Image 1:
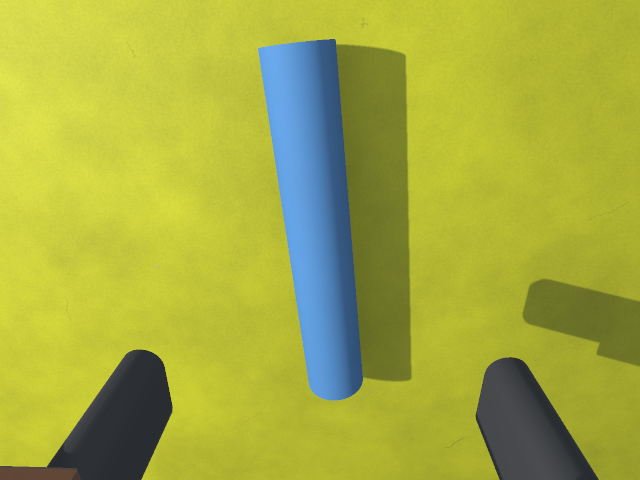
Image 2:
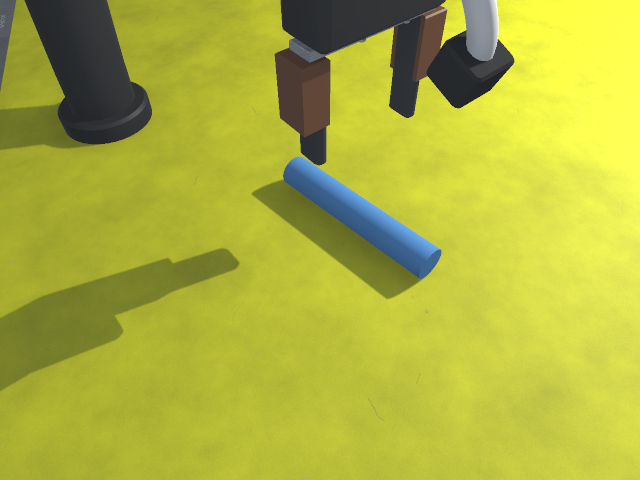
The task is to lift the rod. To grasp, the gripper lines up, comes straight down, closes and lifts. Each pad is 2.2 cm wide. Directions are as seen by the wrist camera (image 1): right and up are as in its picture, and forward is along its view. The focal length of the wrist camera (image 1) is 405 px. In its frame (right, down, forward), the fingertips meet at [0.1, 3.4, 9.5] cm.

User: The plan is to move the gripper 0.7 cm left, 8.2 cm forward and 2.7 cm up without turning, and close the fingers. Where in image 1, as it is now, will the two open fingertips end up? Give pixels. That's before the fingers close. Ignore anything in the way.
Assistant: [223, 255] and [387, 258]

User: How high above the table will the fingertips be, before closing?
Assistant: 1.2 cm

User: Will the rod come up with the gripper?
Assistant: Yes
